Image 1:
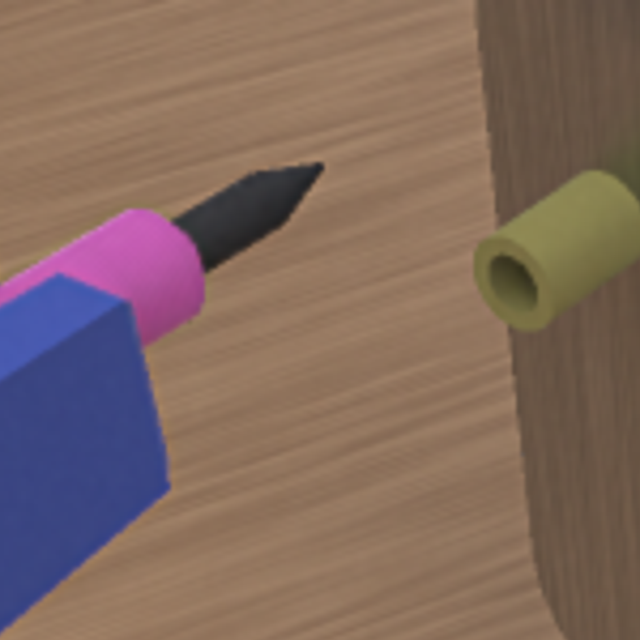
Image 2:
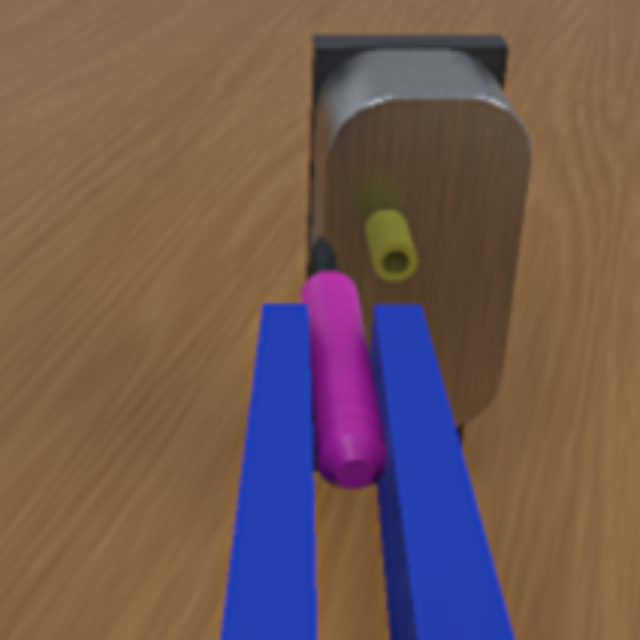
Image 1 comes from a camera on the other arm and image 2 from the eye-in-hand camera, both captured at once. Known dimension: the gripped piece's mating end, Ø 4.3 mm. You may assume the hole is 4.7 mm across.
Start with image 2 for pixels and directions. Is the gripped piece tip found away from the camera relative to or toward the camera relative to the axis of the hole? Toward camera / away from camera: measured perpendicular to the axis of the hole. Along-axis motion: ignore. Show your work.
Image 2: leading end at (319, 237), hole at (395, 262)
Image 1: leading end at (320, 166), hole at (512, 284)
Let g be the gap along the axis, d the offset away from image 2's camera, and s the offset to the right in image 2
s ≈ -11.3 mm
In image 2 it looks -7.0 mm out along the axis: 0.52 g + 0.85 d + 0.05 s = -7.0
In image 1 it looks 6.9 mm out along the axis: 0.74 g + 0.31 d - 0.6 s = 6.9
Solving: g = 4.5 mm, d = -10.3 mm
Final answer: toward

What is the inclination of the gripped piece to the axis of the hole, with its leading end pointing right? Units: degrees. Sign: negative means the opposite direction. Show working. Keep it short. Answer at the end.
Leading end at (319, 237)
50 mm back along its center line: (348, 432)
If it were straight, that would be at (350, 435)
The difference has a component of 1.4 px left
At about 8.31 px/mm, that's 1.4 / 8.31 = 0.2 mm
Its back end leans asin(0.2 / 50) = 0° that way
Final answer: 0

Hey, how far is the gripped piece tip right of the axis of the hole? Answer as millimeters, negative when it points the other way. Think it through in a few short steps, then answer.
Leading end at (319, 237), hole at (395, 262)
Gap along the axis ≈ 4.6 mm
Pushed straight in, it lands at (317, 224)
Its miss has a component of 67.7 px left
Scale that way ≈ 5.99 px/mm
Offset = 67.7 / 5.99 = 11.3 mm
Final answer: -11.3

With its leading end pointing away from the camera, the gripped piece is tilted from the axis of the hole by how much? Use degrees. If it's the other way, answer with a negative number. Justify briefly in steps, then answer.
If it were straight, the gripped piece would be seen about 29° from end-on
It's seen about 28° from end-on
Its back end leans 29 - 28 = 1° toward the camera, so its leading end points away from the camera
Final answer: 1
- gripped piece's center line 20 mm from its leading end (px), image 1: (142, 275)
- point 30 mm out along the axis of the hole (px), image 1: (259, 460)
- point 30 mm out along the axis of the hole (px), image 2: (423, 365)
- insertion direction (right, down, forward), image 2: [-0.02, -0.46, 0.89]
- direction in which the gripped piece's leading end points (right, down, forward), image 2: [-0.01, -0.45, 0.89]
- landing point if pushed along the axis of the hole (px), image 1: (359, 142)
